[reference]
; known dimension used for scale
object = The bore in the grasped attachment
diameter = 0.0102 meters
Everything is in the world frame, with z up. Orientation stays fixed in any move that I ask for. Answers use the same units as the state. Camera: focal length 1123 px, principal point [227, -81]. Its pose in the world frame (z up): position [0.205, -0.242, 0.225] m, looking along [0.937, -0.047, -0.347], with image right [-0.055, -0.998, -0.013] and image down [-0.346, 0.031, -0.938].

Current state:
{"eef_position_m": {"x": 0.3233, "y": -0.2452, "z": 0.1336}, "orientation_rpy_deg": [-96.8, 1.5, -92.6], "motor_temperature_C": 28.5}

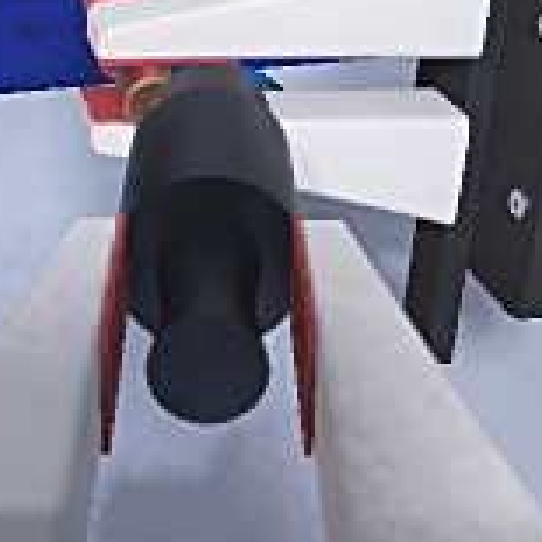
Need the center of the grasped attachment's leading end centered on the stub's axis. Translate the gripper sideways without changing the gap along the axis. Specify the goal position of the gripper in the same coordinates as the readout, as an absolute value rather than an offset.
{"x": 0.3222, "y": -0.2363, "z": 0.1356}
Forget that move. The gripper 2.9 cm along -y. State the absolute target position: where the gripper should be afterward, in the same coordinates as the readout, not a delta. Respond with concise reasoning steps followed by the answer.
Now at {"x": 0.3233, "y": -0.2452, "z": 0.1336}
Move by {"x": 0.0000, "y": -0.0290, "z": 0.0000}
x: 0.3233 + 0.0000 = 0.3233
y: -0.2452 - 0.0290 = -0.2742
z: 0.1336 + 0.0000 = 0.1336
Answer: {"x": 0.3233, "y": -0.2742, "z": 0.1336}
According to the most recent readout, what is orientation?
[-96.8, 1.5, -92.6]
